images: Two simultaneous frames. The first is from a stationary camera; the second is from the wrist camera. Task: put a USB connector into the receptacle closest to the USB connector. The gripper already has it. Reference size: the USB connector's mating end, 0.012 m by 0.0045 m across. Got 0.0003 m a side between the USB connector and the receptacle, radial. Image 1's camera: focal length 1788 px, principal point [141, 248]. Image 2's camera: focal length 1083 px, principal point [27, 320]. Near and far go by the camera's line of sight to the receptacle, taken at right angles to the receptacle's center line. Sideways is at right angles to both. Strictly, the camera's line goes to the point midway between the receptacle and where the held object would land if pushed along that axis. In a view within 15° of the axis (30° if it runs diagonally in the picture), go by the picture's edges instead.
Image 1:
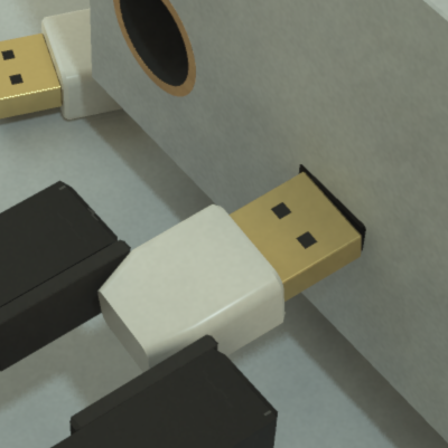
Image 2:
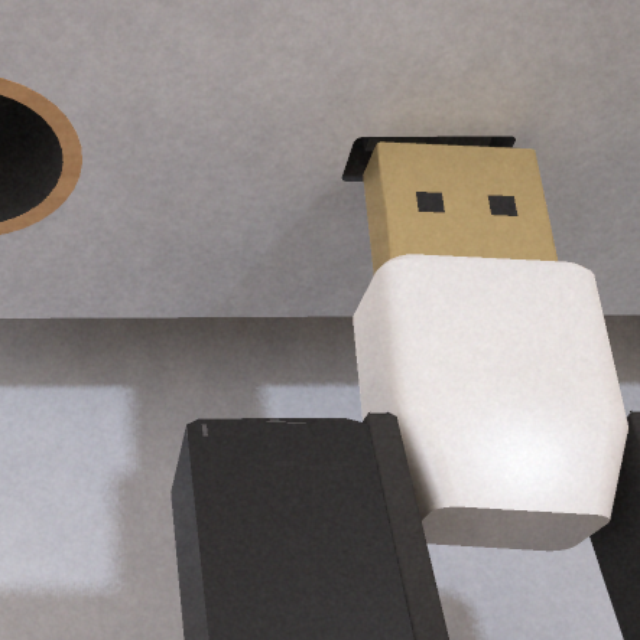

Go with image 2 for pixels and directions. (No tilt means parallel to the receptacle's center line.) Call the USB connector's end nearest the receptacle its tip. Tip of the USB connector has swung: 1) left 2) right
2
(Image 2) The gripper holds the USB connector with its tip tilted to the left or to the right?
The tip is tilted to the right.
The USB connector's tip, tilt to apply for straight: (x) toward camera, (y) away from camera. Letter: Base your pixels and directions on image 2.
y
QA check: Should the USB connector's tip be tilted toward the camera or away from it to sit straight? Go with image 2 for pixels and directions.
The tip should be tilted 4° away from the camera.
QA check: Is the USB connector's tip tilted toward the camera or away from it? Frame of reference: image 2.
The tip is tilted 4° toward the camera.
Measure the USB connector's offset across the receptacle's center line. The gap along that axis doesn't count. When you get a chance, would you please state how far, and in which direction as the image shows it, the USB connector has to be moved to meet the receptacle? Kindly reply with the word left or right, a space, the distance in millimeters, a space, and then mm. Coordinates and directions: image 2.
left 1.3 mm
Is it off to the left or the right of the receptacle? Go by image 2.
right
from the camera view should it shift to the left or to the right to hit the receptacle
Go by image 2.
to the left
